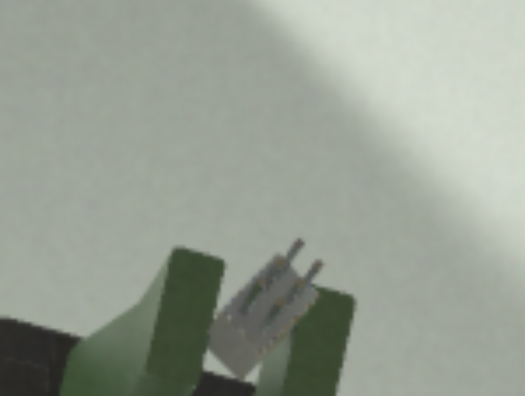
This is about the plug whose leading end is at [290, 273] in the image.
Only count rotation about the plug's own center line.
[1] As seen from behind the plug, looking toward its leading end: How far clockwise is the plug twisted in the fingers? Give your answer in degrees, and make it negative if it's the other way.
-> -31.1
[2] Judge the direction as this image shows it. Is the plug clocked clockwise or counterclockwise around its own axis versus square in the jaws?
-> clockwise
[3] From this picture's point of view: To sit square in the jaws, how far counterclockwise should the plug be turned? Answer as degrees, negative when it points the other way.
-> 31.1
